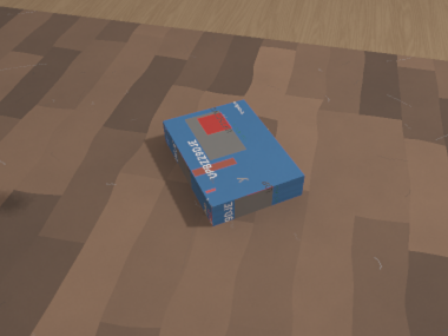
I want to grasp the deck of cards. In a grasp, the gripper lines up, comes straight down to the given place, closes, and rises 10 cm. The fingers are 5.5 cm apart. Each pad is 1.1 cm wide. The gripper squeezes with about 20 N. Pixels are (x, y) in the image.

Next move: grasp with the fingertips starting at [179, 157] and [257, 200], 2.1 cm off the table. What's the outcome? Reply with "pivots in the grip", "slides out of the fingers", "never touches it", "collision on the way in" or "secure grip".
never touches it
